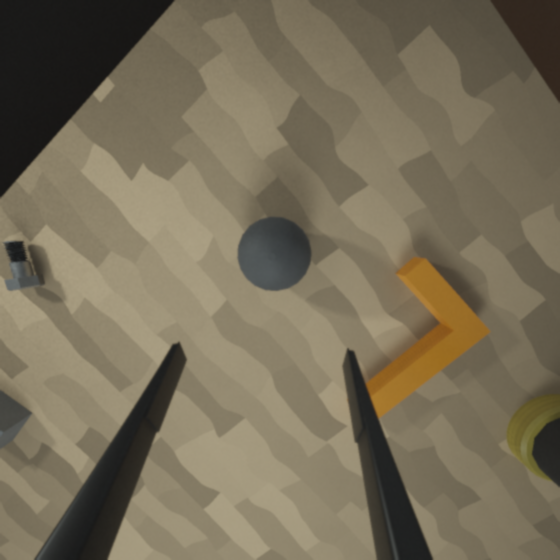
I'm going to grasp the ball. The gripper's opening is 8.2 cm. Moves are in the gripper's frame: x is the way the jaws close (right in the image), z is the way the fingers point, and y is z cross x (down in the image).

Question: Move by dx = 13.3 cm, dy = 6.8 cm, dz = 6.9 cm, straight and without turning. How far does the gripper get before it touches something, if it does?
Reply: All the way

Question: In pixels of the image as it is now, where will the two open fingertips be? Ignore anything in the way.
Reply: [378, 336] and [473, 339]

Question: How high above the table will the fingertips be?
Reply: 4.0 cm

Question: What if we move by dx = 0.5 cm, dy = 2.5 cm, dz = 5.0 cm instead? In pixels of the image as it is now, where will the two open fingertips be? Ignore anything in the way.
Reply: [223, 313] and [335, 317]

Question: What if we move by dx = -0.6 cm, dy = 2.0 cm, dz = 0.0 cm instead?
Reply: [182, 371] and [327, 377]
